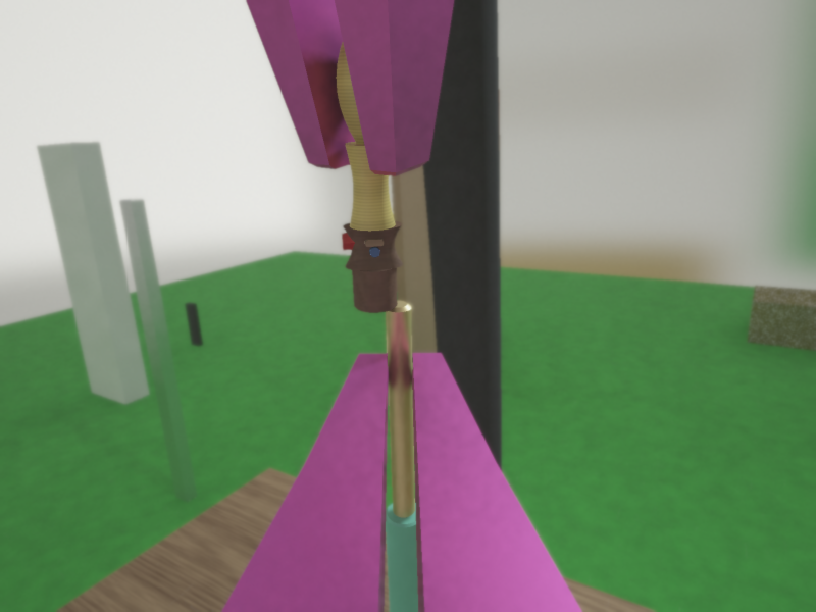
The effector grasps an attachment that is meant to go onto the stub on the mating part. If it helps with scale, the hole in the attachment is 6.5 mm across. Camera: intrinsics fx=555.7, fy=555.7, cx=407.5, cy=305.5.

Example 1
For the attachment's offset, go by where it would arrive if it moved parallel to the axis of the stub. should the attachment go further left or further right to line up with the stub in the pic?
further right
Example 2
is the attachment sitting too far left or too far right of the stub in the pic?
too far left
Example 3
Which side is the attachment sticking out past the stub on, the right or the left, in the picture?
left
